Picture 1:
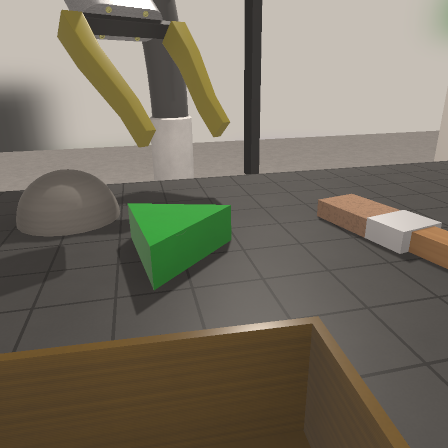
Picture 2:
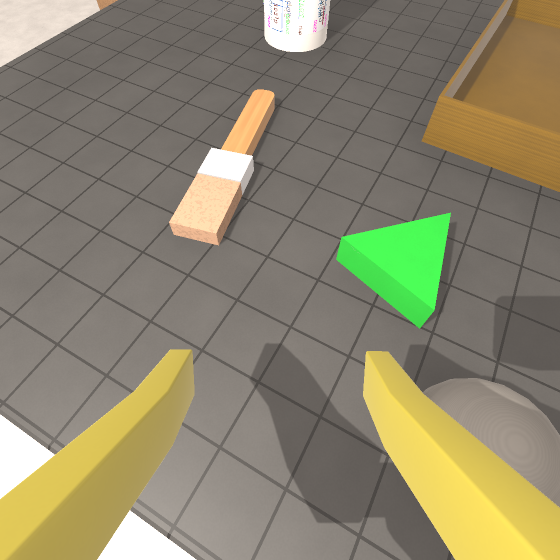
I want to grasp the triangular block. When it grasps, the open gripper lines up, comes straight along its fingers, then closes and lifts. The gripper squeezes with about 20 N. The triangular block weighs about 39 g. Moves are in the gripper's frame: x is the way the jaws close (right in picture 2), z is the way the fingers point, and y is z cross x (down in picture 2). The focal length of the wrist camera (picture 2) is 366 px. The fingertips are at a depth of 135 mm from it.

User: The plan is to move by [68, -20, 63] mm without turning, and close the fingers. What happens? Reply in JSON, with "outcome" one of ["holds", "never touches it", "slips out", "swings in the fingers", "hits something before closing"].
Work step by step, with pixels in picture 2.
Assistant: Open fingertips: [350, 281] and [470, 282]
Their height above the table: 22 mm
Way in: clear.
The fingers overlap it by 10 mm from their tips.
They meet a corner or a slope.
That's too steep for friction to hold.
Answer: {"outcome": "slips out"}
